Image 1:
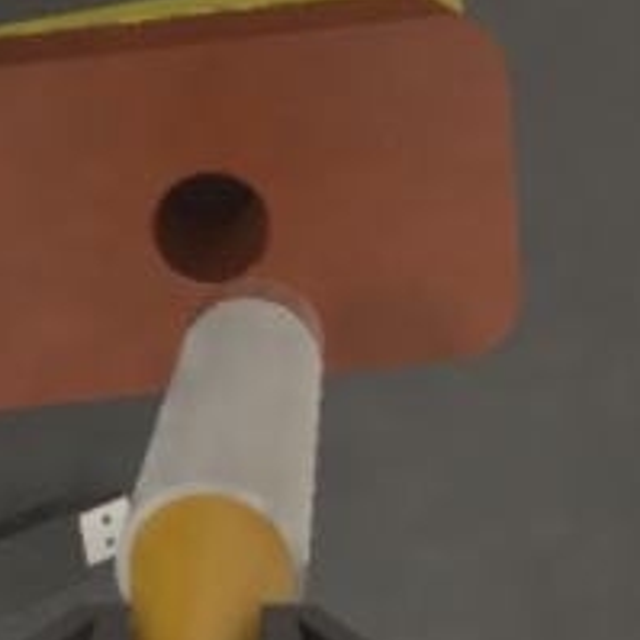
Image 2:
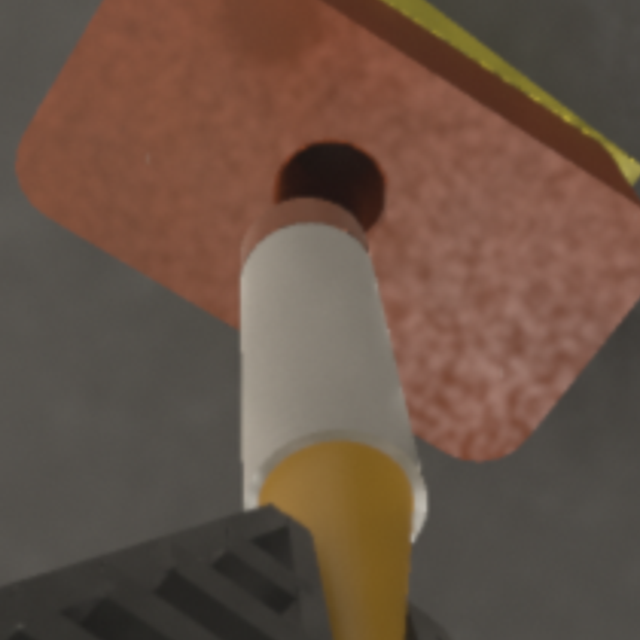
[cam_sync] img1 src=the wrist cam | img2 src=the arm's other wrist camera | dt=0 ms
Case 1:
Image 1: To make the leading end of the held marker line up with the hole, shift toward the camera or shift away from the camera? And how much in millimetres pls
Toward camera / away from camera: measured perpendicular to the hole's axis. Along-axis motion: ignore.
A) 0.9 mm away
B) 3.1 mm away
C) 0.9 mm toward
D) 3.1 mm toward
D

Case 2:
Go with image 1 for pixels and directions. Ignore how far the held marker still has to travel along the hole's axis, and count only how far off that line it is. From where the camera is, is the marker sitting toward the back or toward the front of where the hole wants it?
back

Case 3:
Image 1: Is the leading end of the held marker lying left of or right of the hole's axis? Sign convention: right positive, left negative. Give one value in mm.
5.3

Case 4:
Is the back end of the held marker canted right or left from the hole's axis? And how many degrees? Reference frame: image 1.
left, 7 degrees
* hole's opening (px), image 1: (210, 230)
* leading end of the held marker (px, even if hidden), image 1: (256, 337)
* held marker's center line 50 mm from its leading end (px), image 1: (217, 532)
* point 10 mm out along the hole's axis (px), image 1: (211, 248)
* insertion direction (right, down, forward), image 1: [0.00, -0.26, 0.97]
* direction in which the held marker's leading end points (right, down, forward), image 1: [0.12, -0.28, 0.95]
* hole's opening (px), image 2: (331, 195)
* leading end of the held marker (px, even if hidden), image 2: (304, 254)
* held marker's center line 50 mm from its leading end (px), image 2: (331, 468)
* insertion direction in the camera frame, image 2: [0.02, -0.32, 0.95]
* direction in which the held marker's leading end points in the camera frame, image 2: [-0.08, -0.37, 0.92]
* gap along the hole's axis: 40.6 mm
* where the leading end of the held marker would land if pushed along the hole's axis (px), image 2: (316, 163)
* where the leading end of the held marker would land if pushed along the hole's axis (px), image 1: (245, 246)

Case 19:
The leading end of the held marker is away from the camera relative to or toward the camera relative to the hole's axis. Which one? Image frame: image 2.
toward

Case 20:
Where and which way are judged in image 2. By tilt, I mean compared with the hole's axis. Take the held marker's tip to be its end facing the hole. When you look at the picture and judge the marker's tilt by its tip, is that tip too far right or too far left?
The tip is too far left.

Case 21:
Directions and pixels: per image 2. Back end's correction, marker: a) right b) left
b
